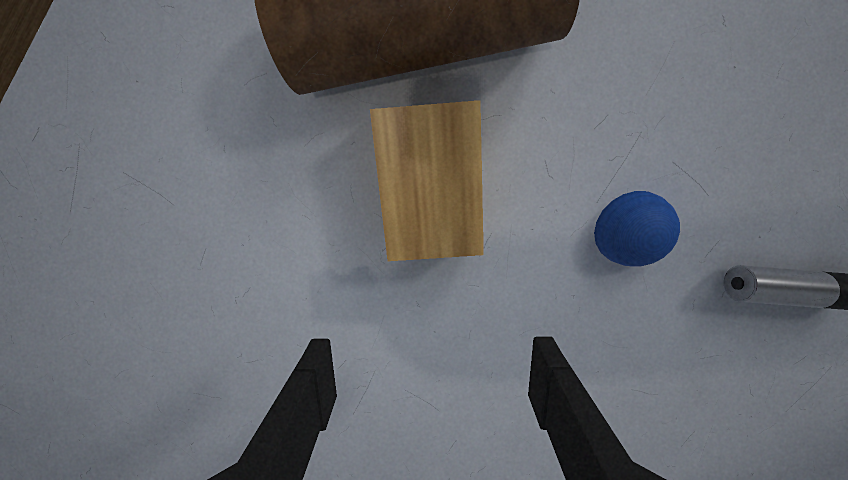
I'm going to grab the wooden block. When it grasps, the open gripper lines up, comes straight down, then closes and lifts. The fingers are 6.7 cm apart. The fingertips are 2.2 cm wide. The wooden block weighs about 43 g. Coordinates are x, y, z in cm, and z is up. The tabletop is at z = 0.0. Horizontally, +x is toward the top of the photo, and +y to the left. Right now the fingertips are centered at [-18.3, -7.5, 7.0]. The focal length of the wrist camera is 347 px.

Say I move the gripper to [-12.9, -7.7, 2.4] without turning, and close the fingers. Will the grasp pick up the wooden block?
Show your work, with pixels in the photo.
Open fingertips: [356, 188] and [516, 185]
Their height above the table: 2.4 cm
Way in: clear.
The fingers overlap it by 0.3 cm from their tips.
Width at the pads: 4.2 cm
Once gripped, the pads press on it head-on.
Weight: about 43 g
Center of mass: [430, 181], 0.1 cm horizontally from the middle of where it's gripped
The pads can hold that.
Answer: Yes.

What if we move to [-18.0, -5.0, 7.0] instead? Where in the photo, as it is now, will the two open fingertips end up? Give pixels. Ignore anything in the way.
[262, 358] and [459, 357]

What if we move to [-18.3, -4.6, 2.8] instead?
[294, 305] and [440, 304]
